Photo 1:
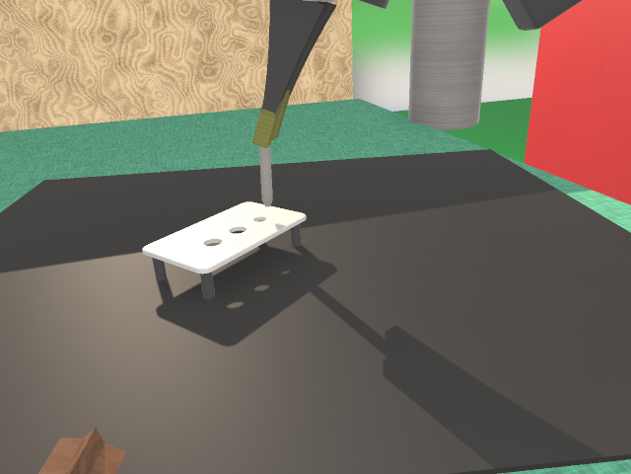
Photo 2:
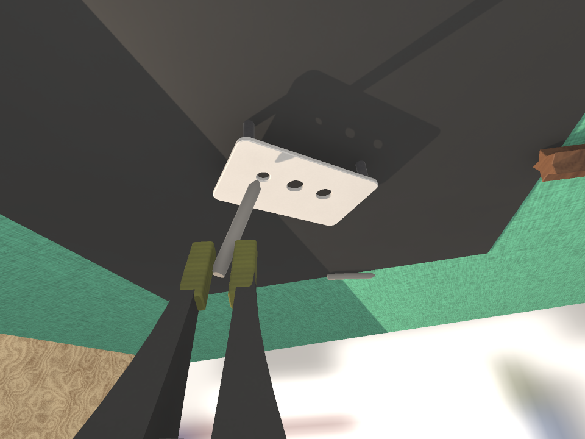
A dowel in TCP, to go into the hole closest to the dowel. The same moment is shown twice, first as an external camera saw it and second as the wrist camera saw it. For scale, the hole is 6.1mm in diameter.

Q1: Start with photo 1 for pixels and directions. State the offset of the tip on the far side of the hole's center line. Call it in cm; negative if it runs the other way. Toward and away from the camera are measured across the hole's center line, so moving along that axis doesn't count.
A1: 0.14
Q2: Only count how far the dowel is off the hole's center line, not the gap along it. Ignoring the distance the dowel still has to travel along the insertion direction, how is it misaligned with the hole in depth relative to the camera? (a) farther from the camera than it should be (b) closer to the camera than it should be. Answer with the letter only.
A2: a
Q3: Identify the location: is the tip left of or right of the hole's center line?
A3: Right
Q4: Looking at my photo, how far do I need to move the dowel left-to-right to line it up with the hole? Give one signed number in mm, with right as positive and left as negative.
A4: -4.3 mm
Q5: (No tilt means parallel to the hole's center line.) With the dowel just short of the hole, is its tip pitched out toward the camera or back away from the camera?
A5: Out toward the camera
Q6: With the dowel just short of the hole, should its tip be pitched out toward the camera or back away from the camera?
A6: Back away from the camera
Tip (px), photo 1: (267, 206)
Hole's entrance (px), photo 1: (260, 219)
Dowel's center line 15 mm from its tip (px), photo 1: (266, 177)
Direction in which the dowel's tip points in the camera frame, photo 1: [0.05, 1.00, 0.07]
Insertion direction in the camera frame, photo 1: [0.05, 0.91, 0.40]
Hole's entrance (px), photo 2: (263, 177)
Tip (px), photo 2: (257, 181)
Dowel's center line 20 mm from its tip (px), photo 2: (241, 219)
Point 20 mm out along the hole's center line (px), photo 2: (264, 213)
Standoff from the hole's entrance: 0.57 cm
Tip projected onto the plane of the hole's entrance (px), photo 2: (257, 171)
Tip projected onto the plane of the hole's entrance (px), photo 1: (268, 217)
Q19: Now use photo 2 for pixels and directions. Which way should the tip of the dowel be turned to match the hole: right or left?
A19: Left
